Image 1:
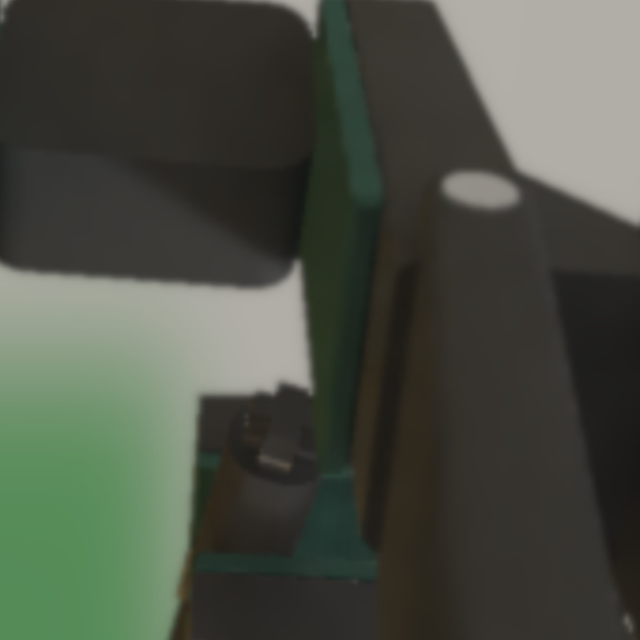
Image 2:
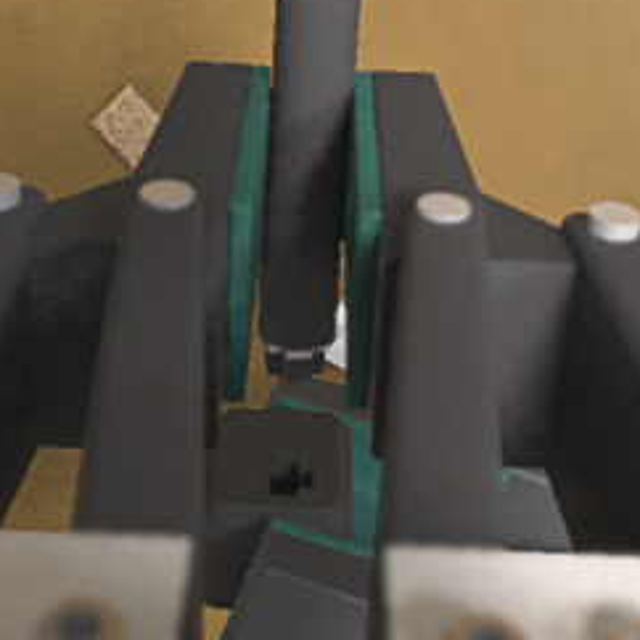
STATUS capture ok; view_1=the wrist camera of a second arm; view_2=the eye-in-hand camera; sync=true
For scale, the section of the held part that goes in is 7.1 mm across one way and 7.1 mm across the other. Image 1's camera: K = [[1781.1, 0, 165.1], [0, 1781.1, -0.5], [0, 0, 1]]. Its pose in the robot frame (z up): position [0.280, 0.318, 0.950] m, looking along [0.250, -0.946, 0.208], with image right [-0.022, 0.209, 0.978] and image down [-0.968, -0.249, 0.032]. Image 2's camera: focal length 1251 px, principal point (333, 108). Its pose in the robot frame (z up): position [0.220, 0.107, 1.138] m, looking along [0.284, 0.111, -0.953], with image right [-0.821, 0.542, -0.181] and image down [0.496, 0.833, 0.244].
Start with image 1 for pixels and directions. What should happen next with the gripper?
Tilt the held part's back end 6° right, pivoting on its tip. Twist it 10° clockwise, as seen from its back end. Move the held part 10.3 mm left. Then slide it straight in.

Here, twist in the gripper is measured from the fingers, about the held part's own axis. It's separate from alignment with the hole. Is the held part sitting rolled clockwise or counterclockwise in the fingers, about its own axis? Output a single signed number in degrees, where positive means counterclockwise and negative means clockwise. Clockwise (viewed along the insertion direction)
10

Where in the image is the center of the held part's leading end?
(288, 409)

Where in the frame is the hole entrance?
(200, 221)

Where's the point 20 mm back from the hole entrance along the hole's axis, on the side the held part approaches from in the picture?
(185, 371)

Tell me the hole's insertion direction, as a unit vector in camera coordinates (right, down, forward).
[0.06, -0.79, -0.61]

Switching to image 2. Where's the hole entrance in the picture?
(283, 477)

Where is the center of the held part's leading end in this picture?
(293, 369)

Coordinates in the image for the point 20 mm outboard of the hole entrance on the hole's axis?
(290, 351)

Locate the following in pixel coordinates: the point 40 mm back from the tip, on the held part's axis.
(314, 54)

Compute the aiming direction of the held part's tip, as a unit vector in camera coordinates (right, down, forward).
[-0.07, 0.97, 0.25]

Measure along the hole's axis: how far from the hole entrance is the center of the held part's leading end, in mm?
23.8 mm

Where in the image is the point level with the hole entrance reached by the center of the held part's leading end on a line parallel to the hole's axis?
(285, 526)

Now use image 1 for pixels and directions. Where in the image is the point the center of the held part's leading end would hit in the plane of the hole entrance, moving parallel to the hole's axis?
(317, 234)

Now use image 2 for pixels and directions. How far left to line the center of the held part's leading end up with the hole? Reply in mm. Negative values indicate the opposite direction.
0.5

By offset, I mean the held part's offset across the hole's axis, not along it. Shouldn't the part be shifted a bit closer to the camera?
No

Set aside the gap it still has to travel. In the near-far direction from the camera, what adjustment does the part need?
Move it farther from the camera.
